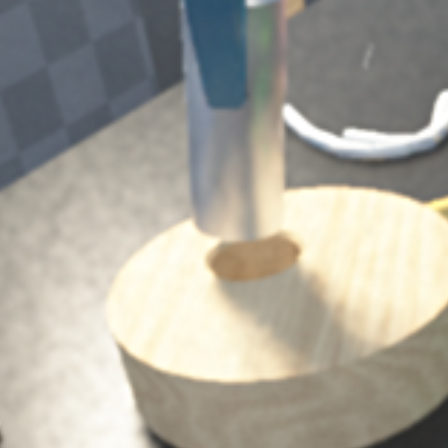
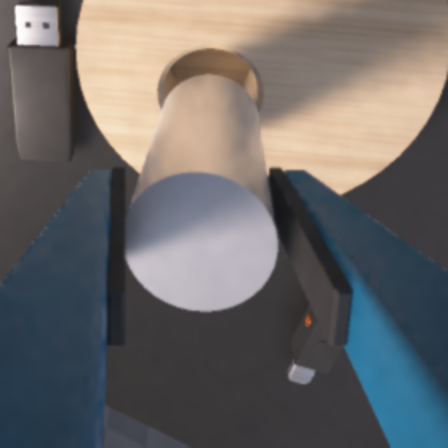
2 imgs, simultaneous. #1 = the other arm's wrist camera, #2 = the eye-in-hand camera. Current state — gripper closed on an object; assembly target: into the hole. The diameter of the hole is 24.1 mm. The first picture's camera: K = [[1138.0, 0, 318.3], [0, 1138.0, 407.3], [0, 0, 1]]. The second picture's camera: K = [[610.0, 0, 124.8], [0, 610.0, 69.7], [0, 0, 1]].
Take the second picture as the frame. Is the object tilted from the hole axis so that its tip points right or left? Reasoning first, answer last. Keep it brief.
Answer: Tip at [209, 121]
50 mm back along its center line: [200, 221]
If it were straight, that would be at [208, 266]
The difference has a component of 8.6 px left
At about 6.13 px/mm, that's 8.6 / 6.13 = 1.4 mm
Its rear end leans asin(1.4 / 50) = 2° that way, so its tip points right
Final answer: Right
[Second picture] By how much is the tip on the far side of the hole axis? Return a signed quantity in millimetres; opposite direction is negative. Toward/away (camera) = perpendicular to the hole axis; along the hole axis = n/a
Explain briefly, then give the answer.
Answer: The second picture: tip at [209, 121], hole at [209, 94]
The first picture: tip at [237, 219], hole at [254, 253]
Let g be the gap along the axis, d the offset away from the second picture's camera, and s the offset to the right in the second picture
s ≈ -0.1 mm
In the second picture it looks 6.6 mm out along the axis: 0.44 g + 0.9 d = 6.6
In the first picture it looks 9.1 mm out along the axis: 0.88 g + 0.1 d - 0.47 s = 9.1
Solving: g = 10.0 mm, d = 2.4 mm
Final answer: 2.4
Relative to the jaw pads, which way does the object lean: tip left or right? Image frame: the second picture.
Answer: Right
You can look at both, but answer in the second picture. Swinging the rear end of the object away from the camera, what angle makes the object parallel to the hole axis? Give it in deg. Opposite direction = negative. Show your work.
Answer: Tip at [209, 121]
50 mm back along its center line: [200, 221]
If it were straight, that would be at [208, 266]
The difference has a component of 41.3 px toward the camera
At about 4.84 px/mm, that's 41.3 / 4.84 = 8.5 mm
Its rear end leans asin(8.5 / 50) = 10° that way, so its tip points away from the camera
Final answer: 10
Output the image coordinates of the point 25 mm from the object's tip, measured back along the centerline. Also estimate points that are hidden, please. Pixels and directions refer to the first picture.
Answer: [236, 125]
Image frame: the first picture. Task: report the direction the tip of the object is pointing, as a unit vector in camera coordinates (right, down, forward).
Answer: [-0.02, 0.81, 0.59]
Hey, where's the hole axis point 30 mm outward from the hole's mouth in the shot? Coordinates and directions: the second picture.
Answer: [209, 157]
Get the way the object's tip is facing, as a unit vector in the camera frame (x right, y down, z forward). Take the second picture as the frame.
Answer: [0.16, -0.25, 0.96]
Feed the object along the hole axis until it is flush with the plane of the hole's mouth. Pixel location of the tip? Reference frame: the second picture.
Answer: [209, 102]
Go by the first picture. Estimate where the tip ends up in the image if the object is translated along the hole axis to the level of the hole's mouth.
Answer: [245, 254]
